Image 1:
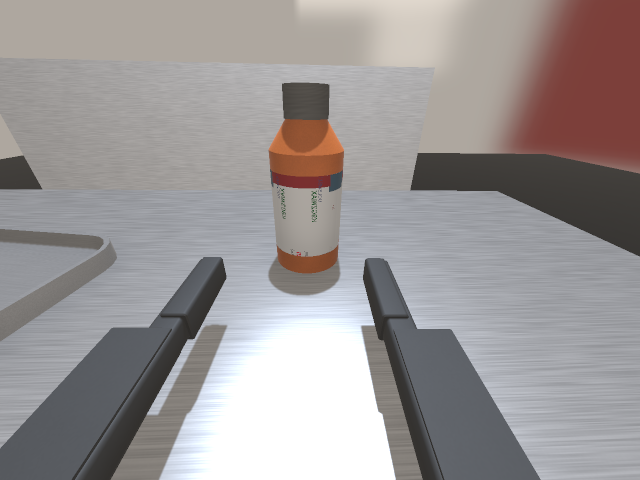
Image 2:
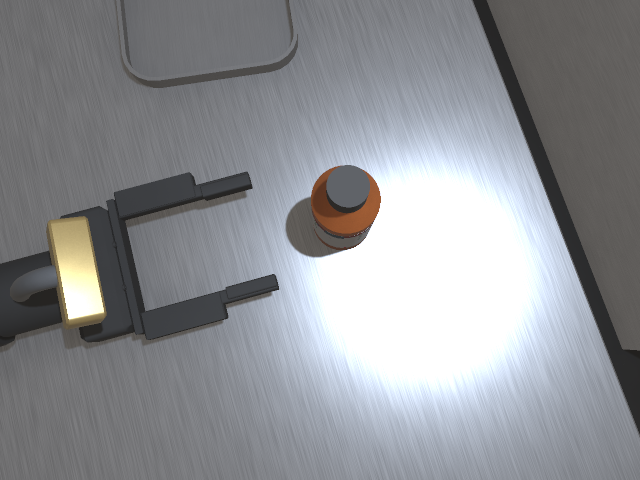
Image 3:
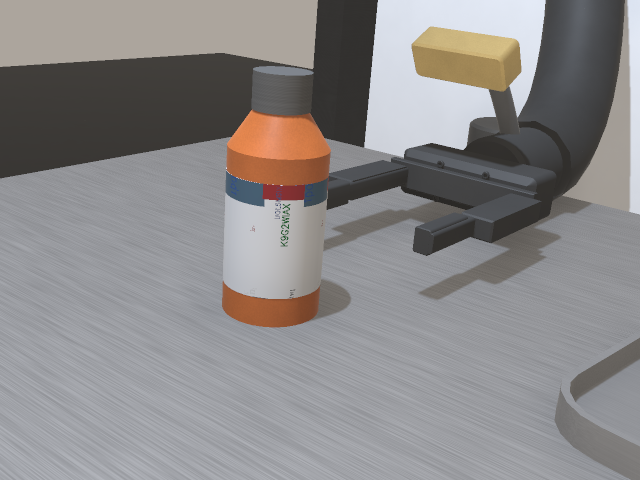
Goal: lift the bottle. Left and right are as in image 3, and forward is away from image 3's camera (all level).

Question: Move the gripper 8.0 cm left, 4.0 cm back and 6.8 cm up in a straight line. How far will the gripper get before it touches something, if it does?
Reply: About 6.9 cm
